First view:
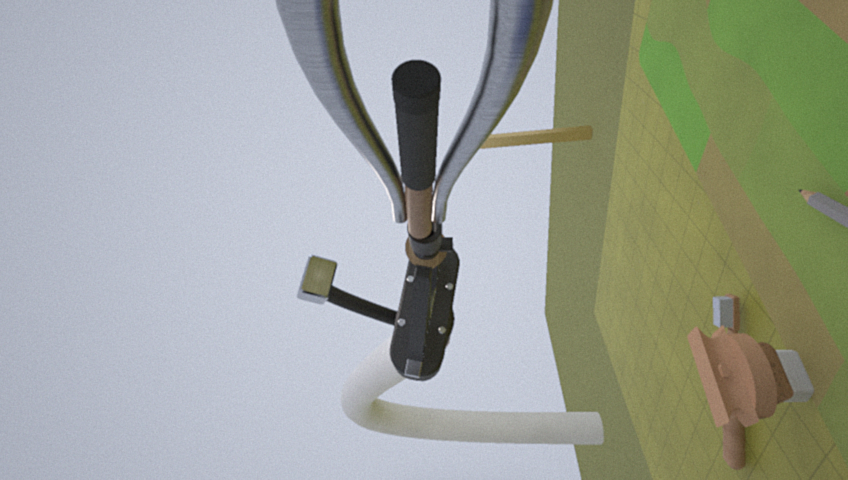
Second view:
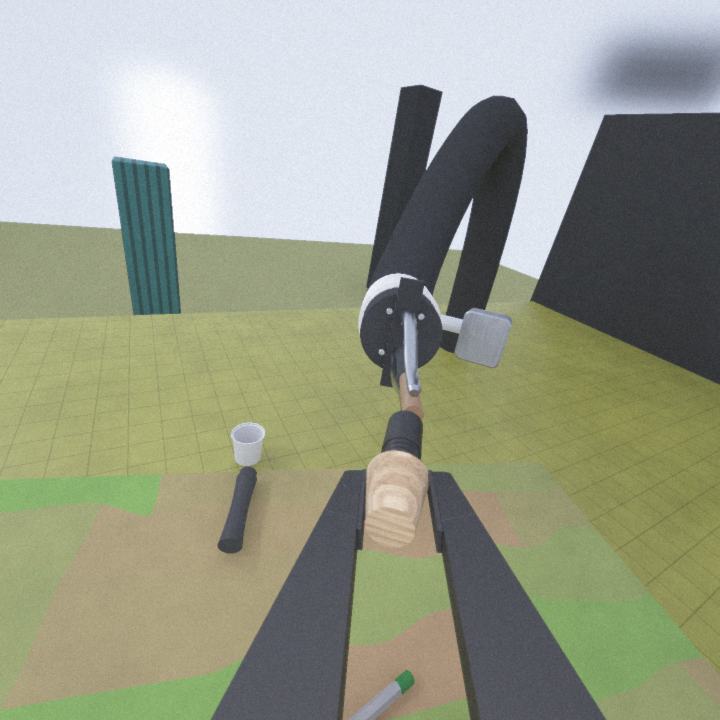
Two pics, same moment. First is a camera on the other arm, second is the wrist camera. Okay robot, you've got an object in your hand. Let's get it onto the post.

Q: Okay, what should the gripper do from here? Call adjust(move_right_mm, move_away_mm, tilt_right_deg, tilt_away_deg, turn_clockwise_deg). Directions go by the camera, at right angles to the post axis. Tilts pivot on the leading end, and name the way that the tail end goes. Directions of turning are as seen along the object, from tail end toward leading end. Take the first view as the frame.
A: adjust(-2.0, -3.5, -2, -7, 0)
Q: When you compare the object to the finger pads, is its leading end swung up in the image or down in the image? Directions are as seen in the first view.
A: Down
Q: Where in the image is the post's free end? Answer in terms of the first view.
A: (419,227)
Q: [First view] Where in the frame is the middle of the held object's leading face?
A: (424,226)
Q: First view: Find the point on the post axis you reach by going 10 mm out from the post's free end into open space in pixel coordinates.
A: (419,236)
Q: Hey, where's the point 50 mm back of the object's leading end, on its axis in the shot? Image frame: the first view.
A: (426,253)
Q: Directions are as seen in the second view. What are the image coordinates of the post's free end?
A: (413,415)
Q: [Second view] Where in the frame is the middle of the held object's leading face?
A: (405,425)
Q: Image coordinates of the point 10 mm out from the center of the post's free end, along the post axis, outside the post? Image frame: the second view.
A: (414,426)
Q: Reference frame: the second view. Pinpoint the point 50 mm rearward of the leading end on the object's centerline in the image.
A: (392,508)
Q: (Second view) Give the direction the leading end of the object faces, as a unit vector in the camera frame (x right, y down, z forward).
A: [0.19, -0.34, 0.92]
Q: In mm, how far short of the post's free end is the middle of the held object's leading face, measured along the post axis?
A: 7.2 mm
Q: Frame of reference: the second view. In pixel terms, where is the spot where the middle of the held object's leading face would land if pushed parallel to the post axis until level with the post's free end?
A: (404,417)
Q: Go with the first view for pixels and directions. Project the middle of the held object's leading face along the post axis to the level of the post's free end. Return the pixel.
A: (424,219)
